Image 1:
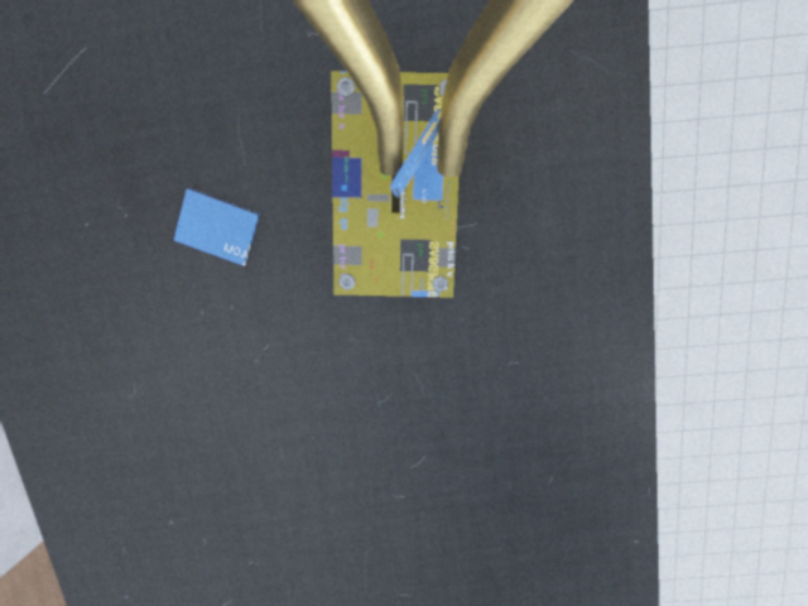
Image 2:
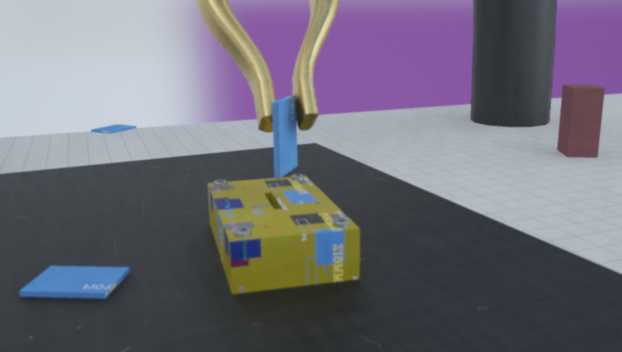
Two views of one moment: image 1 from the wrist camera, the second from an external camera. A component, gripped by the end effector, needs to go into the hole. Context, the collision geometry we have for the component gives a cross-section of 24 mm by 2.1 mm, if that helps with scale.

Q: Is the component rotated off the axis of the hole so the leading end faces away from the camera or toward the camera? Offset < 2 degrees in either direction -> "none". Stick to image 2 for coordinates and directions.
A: none
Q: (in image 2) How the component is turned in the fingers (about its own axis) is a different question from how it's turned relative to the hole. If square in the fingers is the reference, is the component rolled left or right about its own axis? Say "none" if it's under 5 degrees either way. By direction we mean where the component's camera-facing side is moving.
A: left
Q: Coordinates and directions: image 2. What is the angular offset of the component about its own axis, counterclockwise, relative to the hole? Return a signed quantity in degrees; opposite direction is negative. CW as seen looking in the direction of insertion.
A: -32
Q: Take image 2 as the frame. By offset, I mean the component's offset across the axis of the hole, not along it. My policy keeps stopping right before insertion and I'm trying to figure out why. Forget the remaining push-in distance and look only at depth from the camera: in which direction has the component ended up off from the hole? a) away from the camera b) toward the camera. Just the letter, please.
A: a
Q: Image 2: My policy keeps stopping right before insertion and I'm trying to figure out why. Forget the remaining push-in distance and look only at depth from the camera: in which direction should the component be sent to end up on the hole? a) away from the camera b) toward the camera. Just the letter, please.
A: b
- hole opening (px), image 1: (396, 178)
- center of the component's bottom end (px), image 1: (414, 166)
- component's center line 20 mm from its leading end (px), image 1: (415, 157)
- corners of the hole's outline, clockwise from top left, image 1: (392, 142), (402, 143), (400, 212), (391, 212)
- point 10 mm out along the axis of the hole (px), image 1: (395, 175)
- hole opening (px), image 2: (273, 200)
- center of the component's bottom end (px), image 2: (286, 172)
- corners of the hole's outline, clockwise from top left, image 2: (263, 192), (271, 192), (283, 208), (274, 209)
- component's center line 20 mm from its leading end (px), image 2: (285, 126)
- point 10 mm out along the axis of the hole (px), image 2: (272, 177)
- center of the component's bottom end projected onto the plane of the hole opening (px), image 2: (287, 197)
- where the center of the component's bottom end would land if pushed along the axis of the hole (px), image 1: (414, 170)
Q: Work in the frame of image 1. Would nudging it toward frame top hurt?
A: Yes
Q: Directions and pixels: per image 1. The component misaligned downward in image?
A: No
